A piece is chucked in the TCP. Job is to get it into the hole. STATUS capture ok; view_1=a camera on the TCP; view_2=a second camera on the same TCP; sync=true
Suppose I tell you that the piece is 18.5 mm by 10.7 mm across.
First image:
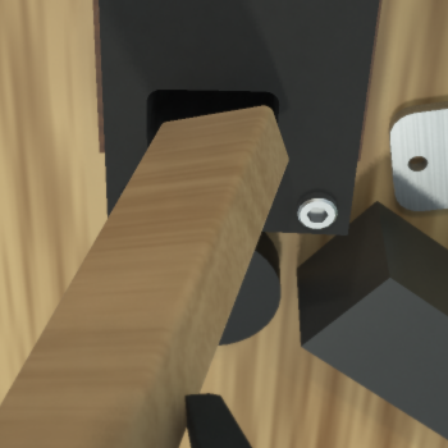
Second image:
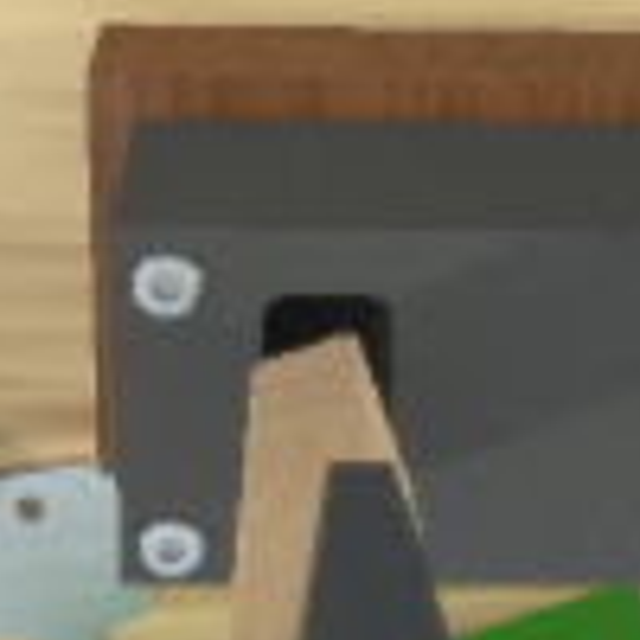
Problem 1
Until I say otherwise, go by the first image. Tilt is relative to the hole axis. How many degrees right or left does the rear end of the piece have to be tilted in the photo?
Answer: 13° right.
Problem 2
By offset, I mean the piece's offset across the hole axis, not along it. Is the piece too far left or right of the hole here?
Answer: right
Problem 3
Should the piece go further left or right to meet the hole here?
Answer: left
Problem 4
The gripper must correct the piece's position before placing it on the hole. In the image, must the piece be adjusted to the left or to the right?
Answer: To the left
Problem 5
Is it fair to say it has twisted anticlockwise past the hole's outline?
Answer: Yes
